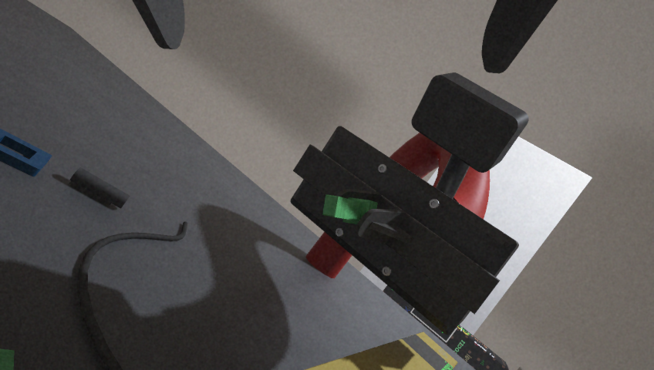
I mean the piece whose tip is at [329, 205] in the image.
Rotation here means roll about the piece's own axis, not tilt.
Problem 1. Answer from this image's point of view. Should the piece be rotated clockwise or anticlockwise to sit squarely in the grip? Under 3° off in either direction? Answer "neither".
Clockwise
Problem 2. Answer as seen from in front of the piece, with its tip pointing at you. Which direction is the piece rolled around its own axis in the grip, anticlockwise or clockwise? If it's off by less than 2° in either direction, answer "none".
Anticlockwise
